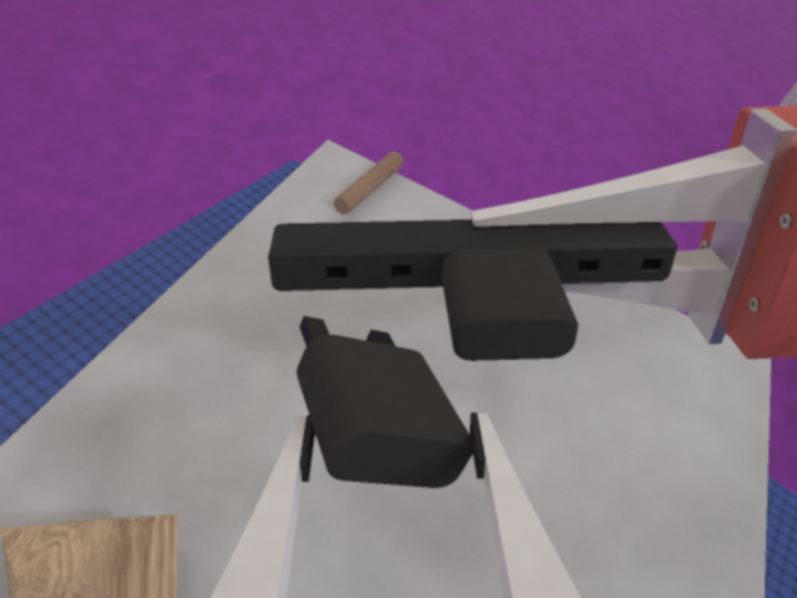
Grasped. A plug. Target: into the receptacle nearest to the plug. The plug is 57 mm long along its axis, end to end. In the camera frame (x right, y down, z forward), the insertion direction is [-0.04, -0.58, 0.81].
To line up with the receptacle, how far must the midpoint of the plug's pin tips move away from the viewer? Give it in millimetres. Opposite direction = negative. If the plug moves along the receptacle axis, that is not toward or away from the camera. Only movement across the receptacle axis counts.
-0.5
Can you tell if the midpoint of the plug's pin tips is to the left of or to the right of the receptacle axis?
Left
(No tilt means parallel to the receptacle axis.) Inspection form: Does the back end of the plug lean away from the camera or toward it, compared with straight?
The back end leans 4° toward the camera.
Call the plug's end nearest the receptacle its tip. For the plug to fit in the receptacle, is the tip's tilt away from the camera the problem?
Yes
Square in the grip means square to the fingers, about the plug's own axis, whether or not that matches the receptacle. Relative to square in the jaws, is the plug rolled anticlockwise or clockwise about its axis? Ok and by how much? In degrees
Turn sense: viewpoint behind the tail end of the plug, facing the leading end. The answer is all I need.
Clockwise, 25°
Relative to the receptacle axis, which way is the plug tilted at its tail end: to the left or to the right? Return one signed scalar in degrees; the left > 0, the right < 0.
-16
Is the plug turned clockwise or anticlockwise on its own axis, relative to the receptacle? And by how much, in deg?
Clockwise, 26°
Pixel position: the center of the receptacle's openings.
(369, 272)
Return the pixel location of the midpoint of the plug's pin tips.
(344, 328)
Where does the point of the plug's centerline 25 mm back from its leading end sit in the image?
(367, 379)
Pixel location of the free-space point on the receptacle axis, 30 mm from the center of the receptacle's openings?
(369, 326)
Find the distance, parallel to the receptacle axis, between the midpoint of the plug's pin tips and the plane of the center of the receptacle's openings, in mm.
30.6 mm
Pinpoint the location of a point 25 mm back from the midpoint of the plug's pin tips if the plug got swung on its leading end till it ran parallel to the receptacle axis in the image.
(342, 385)
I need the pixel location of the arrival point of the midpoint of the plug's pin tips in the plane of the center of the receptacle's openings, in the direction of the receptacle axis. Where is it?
(346, 272)
